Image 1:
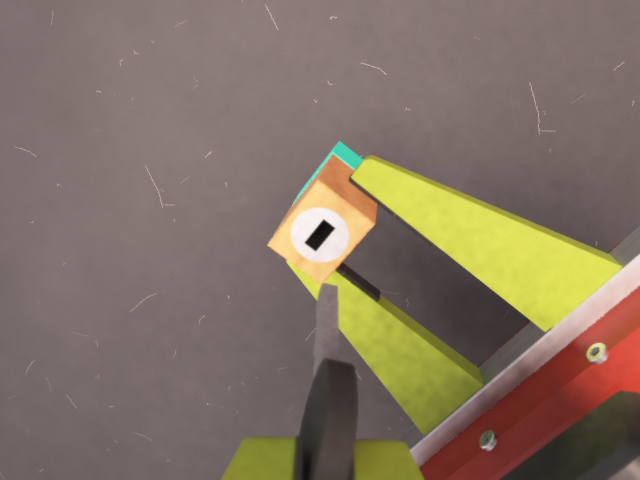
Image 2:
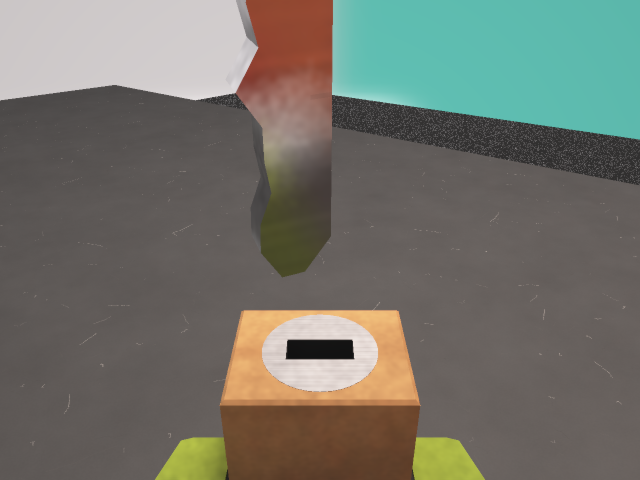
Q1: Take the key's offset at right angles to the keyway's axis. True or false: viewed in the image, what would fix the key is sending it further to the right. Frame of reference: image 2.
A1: True

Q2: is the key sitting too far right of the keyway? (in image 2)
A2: no

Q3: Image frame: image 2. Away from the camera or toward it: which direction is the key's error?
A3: Toward the camera.

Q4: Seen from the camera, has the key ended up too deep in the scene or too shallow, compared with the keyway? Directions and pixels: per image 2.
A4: Too shallow

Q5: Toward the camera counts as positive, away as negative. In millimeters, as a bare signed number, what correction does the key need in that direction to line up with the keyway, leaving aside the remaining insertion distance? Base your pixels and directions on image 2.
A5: -6.0

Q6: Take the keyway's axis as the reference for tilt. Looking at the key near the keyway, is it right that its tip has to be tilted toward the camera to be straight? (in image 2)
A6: Yes

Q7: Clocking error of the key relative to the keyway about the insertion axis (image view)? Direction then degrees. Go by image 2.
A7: CCW 21.8 deg

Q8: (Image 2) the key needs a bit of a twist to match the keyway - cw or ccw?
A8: cw
